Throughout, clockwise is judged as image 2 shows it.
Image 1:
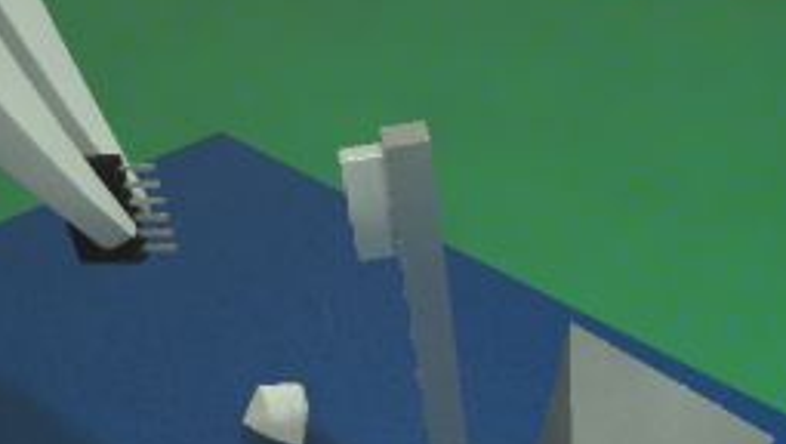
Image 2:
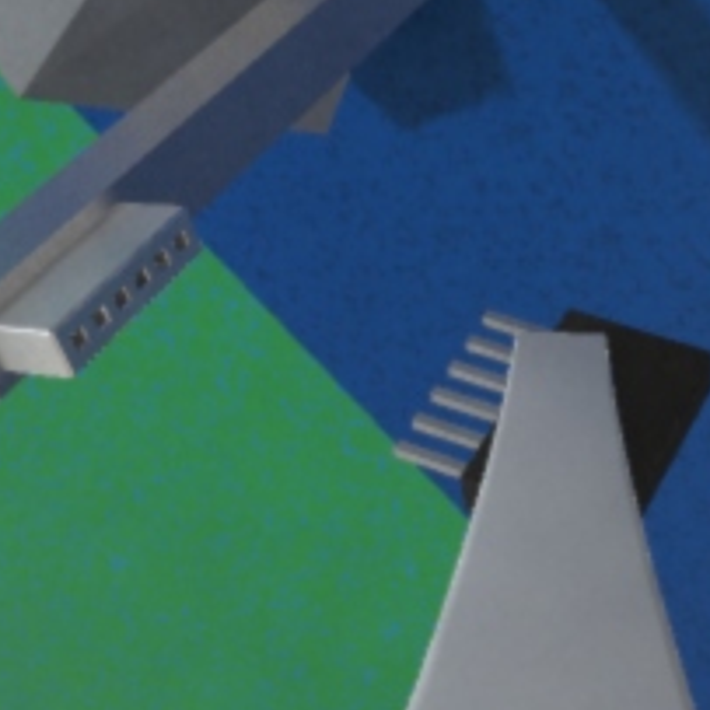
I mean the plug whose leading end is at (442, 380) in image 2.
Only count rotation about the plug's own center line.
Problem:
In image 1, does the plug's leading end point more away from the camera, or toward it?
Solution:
toward
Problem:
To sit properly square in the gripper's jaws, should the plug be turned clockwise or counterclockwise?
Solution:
clockwise
